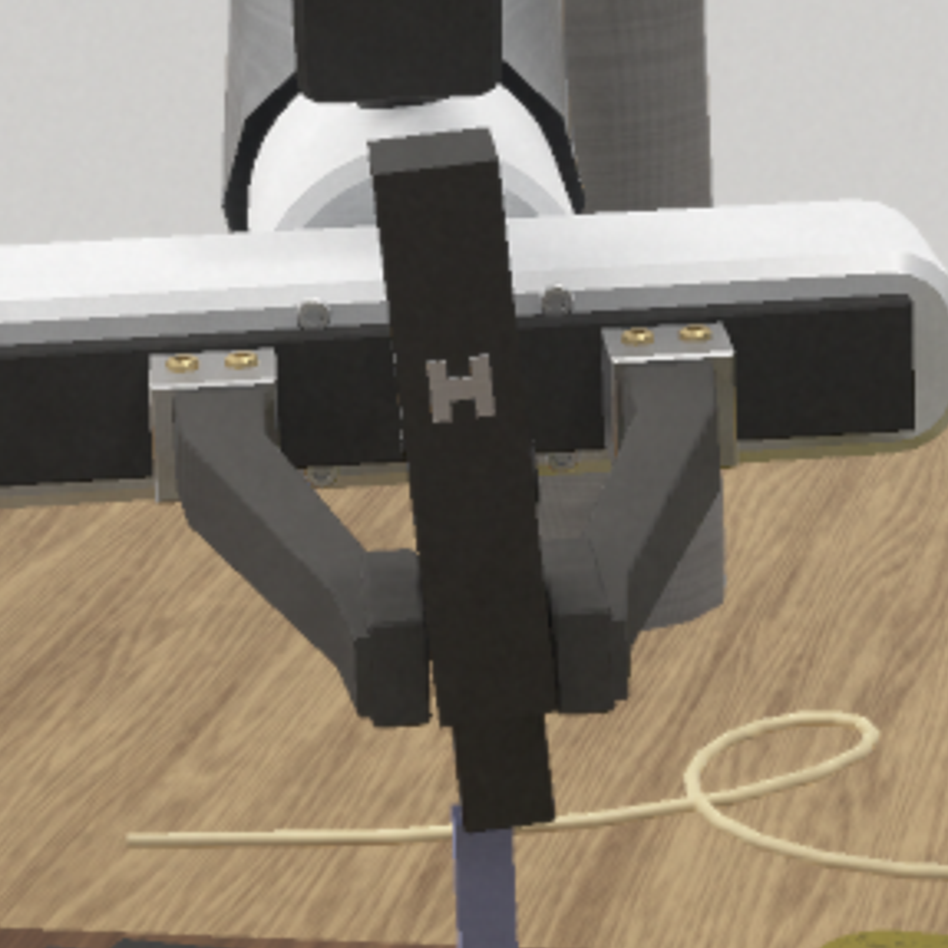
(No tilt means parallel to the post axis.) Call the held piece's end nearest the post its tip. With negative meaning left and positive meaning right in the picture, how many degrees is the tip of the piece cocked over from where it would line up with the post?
4°
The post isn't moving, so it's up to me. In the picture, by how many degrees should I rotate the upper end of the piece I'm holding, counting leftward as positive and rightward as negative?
-4°
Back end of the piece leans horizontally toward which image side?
Left
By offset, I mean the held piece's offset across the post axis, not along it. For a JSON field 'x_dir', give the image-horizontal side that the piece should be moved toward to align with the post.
left
